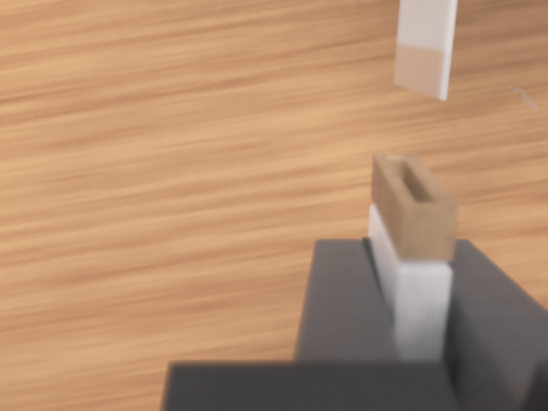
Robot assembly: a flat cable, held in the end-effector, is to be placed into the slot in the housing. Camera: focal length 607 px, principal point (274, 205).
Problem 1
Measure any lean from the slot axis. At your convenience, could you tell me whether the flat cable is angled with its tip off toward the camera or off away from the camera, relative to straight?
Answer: Toward
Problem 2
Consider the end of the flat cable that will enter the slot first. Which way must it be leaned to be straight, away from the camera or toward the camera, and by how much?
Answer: Away from the camera, 3.6°
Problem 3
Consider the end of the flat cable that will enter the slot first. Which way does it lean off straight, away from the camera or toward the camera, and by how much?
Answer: Toward the camera, 3.6°
